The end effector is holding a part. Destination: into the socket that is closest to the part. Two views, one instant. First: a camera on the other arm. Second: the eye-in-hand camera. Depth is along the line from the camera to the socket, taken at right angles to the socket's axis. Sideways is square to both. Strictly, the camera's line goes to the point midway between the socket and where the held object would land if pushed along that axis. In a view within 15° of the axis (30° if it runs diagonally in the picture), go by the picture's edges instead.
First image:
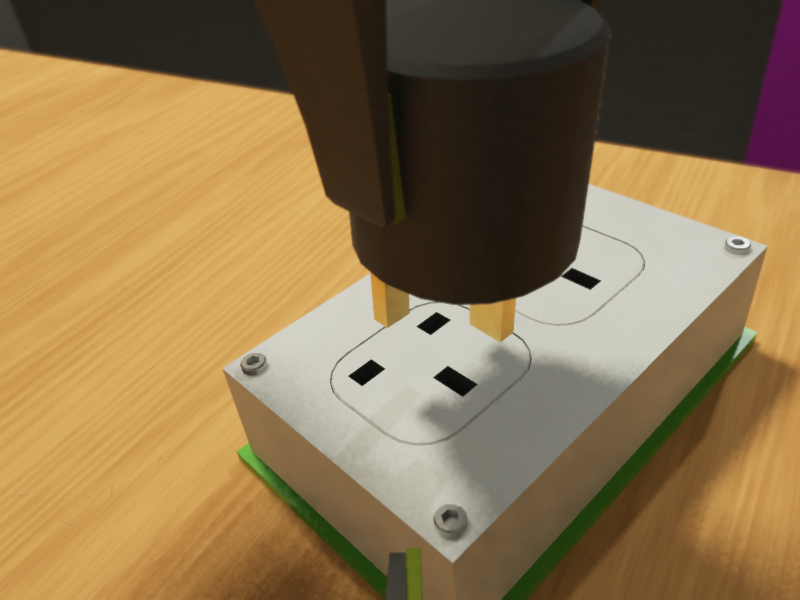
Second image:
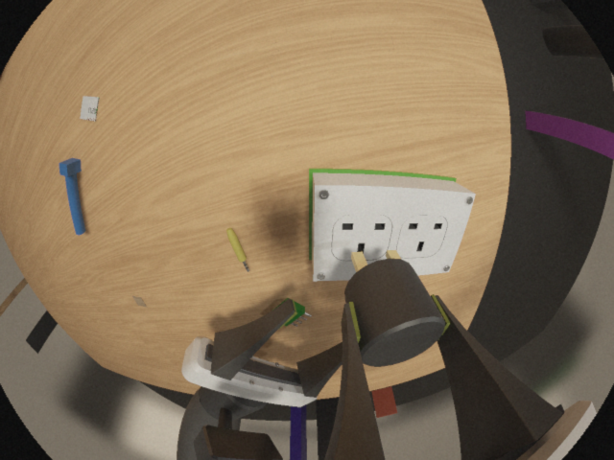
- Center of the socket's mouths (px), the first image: x=430, y=365
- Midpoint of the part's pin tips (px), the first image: x=462, y=313
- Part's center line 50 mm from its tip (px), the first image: x=468, y=73
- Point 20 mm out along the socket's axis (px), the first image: x=424, y=296
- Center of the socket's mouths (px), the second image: x=362, y=239
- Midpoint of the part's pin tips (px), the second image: x=371, y=265
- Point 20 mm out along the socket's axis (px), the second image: x=369, y=256
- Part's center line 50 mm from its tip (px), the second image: x=398, y=332
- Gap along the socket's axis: 18.0 mm
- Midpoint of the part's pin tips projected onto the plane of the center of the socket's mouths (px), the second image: x=364, y=249
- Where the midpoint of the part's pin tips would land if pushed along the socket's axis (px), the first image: x=466, y=376

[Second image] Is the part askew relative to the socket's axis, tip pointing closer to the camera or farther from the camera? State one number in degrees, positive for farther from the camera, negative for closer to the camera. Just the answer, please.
-3

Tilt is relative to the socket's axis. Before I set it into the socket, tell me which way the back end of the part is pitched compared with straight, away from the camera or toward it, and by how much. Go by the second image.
Away from the camera by 3°

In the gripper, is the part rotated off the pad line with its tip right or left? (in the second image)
Left

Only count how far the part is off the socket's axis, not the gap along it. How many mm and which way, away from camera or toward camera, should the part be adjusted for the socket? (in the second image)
8.6 mm toward the camera.

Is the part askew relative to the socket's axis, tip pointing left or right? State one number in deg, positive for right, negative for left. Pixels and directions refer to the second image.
-1

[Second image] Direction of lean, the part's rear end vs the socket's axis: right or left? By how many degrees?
Right, 1 degree
